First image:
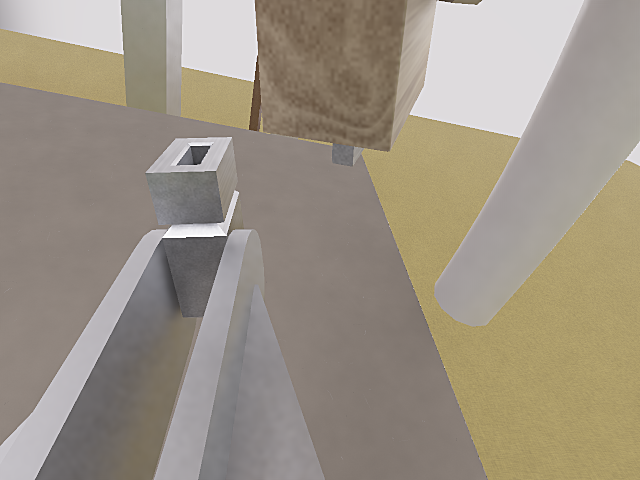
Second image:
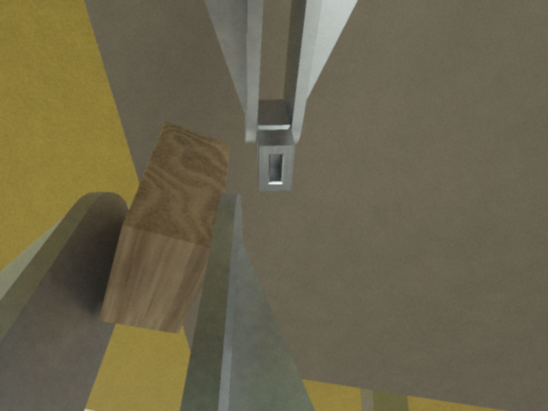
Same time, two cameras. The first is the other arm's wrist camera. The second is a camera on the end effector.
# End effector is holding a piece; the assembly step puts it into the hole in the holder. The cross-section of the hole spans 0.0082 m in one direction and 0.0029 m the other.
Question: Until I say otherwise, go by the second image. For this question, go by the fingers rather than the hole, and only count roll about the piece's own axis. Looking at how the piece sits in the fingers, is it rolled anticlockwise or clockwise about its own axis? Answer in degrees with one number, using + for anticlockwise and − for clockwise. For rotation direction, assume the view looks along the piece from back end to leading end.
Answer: -24
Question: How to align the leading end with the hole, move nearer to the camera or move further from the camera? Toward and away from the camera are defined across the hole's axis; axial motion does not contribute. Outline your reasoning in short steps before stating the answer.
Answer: The second image: leading end at (187, 163), hole at (276, 169)
The first image: leading end at (351, 151), hole at (193, 152)
Let g be the gap along the axis, d the offset away from the second image's camera, and s the offset to the right in the second image
s ≈ -20.4 mm
In the second image it looks -4.3 mm out along the axis: 0.62 g + 0.77 d + 0.16 s = -4.3
In the first image it looks -2.0 mm out along the axis: 0.95 g + 0.28 d + 0.1 s = -2.0
Solving: g = 0.6 mm, d = -1.8 mm
=> Further
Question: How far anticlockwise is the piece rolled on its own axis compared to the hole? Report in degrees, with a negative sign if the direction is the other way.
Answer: -24
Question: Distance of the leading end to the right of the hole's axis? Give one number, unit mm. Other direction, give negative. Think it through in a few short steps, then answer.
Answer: Leading end at (187, 163), hole at (276, 169)
Gap along the axis ≈ 0.6 mm
Pushed straight in, it lands at (187, 161)
Its miss has a component of 88.9 px to the left
Scale that way ≈ 4.36 px/mm
Offset = 88.9 / 4.36 = 20.4 mm
=> -20.4
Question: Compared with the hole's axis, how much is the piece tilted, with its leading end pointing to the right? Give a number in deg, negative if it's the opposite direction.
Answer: 1
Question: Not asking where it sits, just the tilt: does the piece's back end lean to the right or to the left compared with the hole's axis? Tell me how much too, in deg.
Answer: 1° left
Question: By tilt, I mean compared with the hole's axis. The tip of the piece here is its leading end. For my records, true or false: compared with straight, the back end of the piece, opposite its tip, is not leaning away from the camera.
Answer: True
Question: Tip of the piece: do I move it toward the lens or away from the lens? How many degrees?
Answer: Toward the lens, 7°
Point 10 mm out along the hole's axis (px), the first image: (178, 69)
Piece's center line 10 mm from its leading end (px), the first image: (357, 66)
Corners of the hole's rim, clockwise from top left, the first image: (189, 143), (210, 142), (198, 163), (174, 164)
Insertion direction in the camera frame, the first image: [0.01, 0.85, 0.52]
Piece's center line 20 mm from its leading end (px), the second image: (172, 220)
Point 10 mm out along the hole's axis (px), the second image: (280, 198)
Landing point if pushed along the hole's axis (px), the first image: (351, 156)
